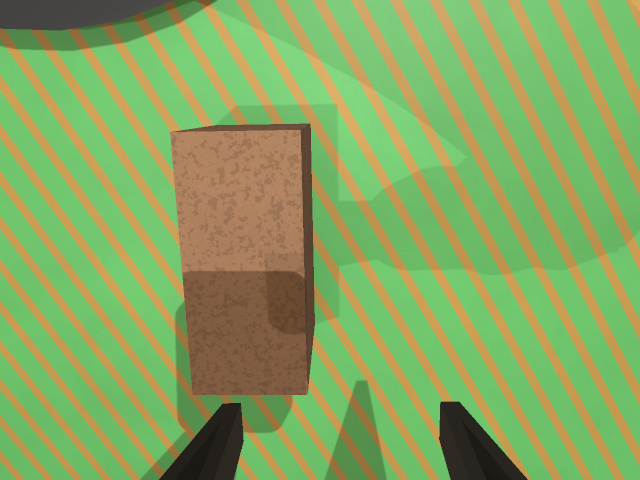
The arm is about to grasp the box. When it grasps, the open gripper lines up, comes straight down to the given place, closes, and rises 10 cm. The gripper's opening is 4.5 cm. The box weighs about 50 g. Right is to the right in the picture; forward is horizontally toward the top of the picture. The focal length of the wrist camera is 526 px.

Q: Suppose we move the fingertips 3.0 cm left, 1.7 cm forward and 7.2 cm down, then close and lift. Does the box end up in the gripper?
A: Yes

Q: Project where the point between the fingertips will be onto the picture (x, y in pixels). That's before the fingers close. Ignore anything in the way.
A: (254, 258)

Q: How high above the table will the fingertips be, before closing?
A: 3.8 cm

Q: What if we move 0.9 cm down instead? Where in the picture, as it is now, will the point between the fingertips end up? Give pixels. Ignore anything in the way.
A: (340, 399)

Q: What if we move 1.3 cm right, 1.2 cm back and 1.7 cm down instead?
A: (388, 425)
